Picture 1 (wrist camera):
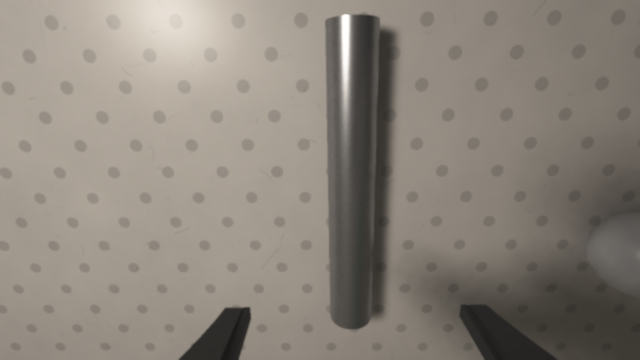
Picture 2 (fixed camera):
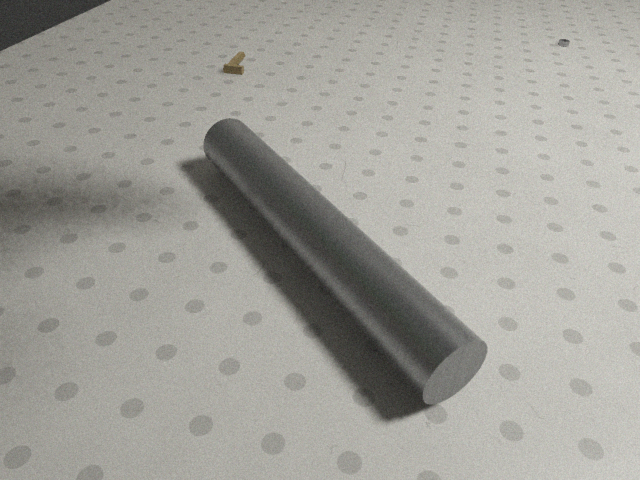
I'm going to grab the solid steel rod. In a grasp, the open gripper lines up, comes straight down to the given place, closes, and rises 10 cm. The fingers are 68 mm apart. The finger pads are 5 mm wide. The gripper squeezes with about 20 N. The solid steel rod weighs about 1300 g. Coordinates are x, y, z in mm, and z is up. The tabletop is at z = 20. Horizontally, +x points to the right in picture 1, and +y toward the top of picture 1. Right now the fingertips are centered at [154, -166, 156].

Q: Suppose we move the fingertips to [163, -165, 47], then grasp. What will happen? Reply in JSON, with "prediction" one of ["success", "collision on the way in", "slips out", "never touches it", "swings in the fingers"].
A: {"prediction": "slips out"}

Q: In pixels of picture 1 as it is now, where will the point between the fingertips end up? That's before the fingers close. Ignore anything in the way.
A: [352, 194]

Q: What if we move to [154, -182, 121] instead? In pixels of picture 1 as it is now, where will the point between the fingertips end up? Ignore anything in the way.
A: [346, 285]
